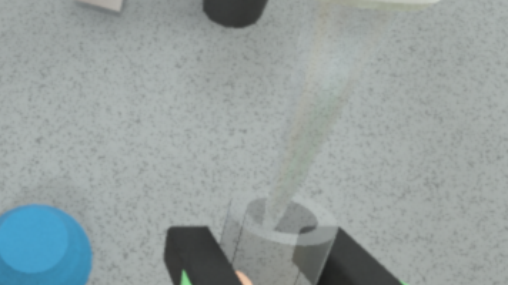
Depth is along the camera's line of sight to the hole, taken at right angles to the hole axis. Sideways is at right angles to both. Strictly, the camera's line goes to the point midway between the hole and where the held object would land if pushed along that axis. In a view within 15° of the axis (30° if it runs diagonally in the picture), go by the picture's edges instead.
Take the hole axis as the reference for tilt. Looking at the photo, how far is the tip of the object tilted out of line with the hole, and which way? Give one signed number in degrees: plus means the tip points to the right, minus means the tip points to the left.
-3°
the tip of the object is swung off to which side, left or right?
left
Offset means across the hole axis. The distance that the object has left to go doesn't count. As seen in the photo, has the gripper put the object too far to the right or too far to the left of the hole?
It has put it too far to the left.
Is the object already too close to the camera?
Yes
